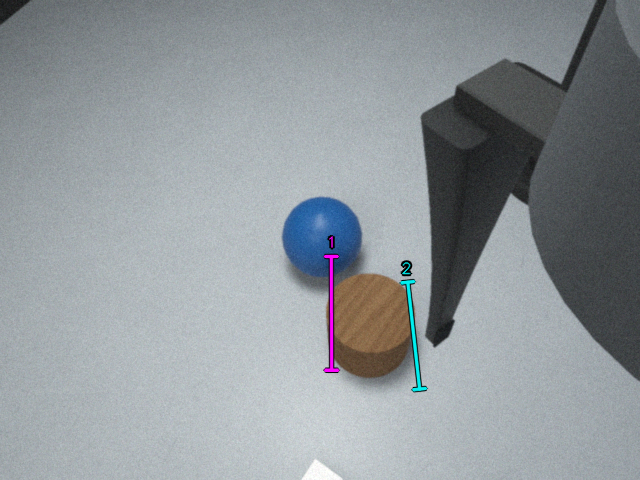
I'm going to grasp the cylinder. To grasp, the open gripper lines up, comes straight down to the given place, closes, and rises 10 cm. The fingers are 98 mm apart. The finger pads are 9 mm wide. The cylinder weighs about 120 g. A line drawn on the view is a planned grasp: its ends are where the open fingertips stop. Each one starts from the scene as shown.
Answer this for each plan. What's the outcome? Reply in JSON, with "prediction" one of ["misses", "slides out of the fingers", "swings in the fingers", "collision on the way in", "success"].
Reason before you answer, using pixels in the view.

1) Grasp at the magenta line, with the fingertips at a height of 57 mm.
Open fingertips: [331, 370] and [331, 256]
Way in: clear.
Between the pads: nothing. They close 7 mm short of it.
Answer: {"prediction": "misses"}

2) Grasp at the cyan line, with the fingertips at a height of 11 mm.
Open fingertips: [419, 389] and [407, 282]
Way in: clear.
The fingers overlap it by 40 mm from their tips.
They meet a corner or a slope.
That's too steep for friction to hold.
Answer: {"prediction": "slides out of the fingers"}
